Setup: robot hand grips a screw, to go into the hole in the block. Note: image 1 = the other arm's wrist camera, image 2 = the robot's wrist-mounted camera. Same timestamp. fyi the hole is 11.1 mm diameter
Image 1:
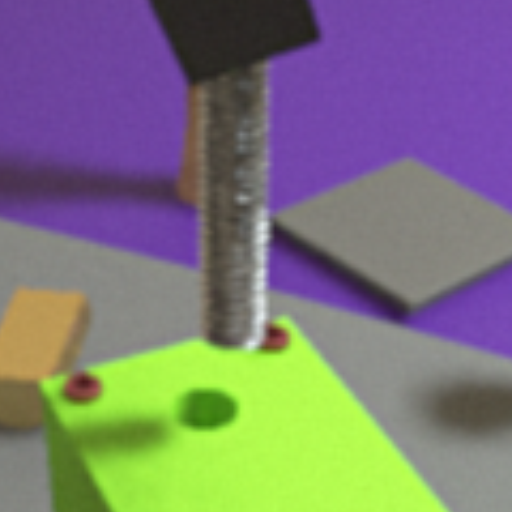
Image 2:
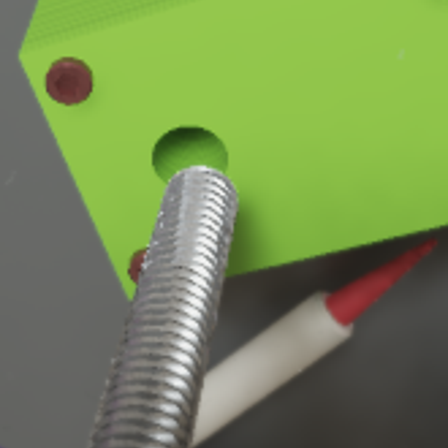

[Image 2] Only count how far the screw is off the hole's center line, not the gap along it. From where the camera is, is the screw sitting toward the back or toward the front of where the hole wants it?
front
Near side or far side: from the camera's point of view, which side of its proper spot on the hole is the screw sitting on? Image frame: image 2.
Near side
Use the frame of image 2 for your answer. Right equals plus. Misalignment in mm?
1.9 mm
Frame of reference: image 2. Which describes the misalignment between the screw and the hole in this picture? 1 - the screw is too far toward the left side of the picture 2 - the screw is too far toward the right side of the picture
2
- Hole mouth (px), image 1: [205, 408]
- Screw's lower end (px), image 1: [231, 337]
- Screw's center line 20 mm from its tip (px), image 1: [232, 216]
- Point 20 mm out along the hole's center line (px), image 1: [205, 305]
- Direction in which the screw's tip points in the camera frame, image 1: [0.01, 0.79, 0.62]
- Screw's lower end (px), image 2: [202, 195]
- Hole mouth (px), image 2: [189, 159]
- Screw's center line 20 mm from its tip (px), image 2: [179, 288]
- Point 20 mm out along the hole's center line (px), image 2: [184, 239]
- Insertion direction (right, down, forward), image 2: [0.08, -0.53, 0.84]
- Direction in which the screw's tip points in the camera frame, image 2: [0.19, -0.52, 0.83]
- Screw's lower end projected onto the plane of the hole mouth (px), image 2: [204, 136]
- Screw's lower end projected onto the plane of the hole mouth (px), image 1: [230, 415]
